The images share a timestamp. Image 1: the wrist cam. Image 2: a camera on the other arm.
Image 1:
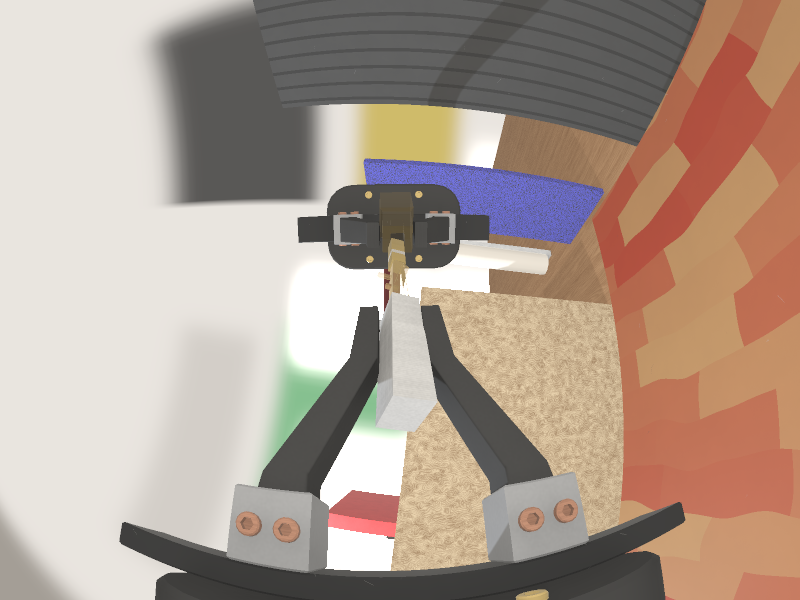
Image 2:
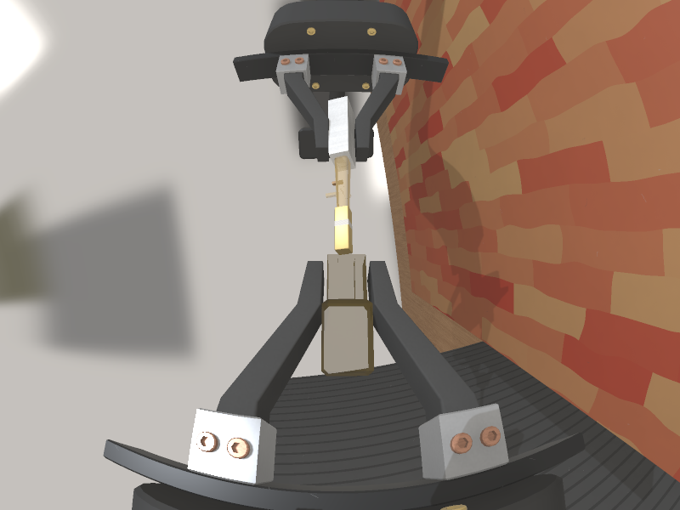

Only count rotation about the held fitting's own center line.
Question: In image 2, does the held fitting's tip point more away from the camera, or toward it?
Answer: toward
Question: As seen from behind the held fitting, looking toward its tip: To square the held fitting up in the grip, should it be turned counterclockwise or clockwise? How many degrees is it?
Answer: counterclockwise, 17°
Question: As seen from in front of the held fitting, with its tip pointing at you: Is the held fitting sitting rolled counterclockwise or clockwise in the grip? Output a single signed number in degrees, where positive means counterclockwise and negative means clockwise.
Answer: 17
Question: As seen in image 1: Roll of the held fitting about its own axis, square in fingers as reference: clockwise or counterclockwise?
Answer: clockwise
